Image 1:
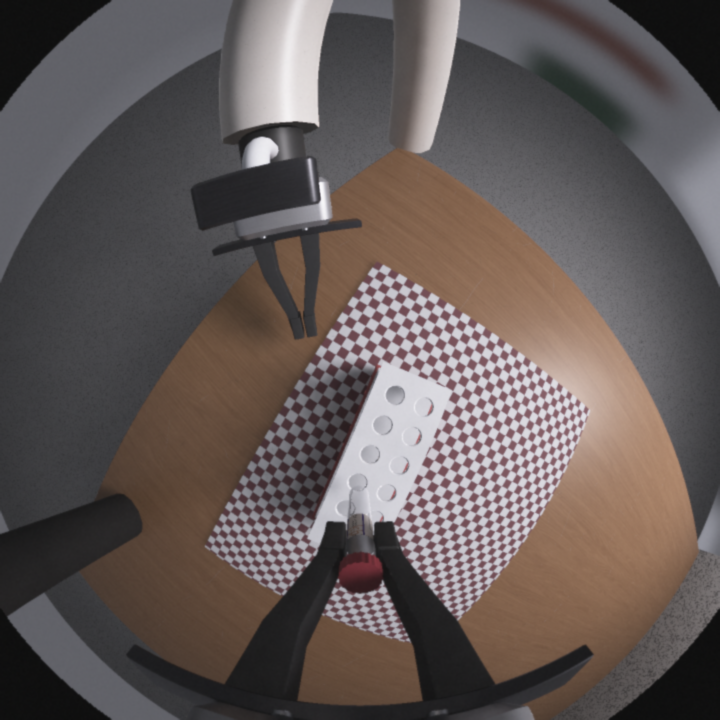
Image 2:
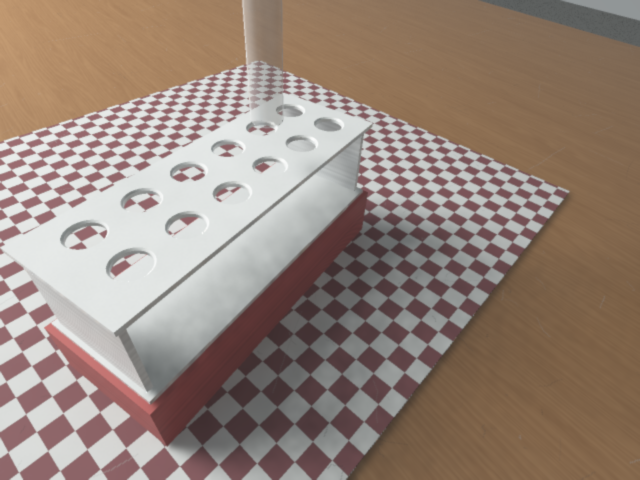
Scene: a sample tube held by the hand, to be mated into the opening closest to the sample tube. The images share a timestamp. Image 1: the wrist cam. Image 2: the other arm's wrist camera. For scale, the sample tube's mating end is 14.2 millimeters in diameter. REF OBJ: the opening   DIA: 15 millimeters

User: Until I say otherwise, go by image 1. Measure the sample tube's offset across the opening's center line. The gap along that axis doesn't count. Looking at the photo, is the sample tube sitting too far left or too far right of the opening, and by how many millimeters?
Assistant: Too far right, 1 mm
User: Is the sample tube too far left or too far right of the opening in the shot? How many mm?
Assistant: Right, 1 mm
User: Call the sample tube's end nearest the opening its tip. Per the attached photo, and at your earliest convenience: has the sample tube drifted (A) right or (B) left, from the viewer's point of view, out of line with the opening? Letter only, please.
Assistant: A
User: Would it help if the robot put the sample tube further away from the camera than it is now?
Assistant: No
